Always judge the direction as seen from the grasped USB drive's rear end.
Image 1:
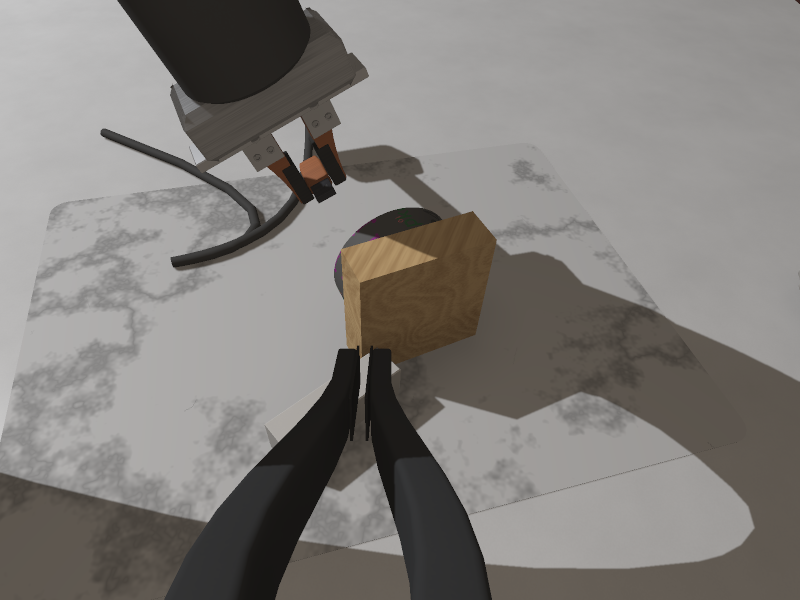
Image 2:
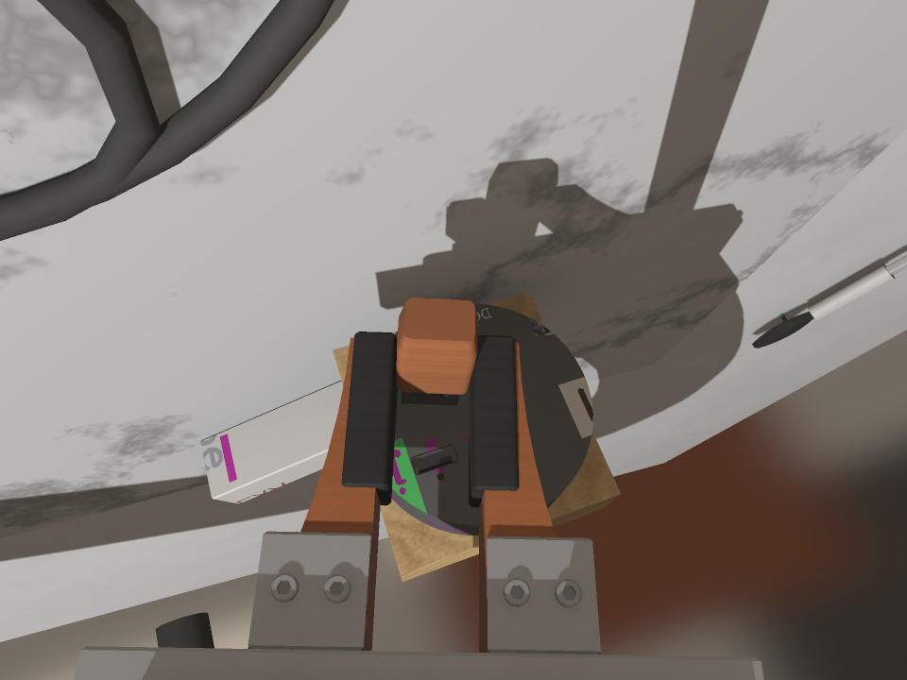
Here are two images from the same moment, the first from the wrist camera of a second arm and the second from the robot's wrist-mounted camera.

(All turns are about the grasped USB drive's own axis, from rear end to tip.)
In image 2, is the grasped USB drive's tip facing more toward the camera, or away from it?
away
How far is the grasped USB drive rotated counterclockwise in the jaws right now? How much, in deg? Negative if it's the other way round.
0
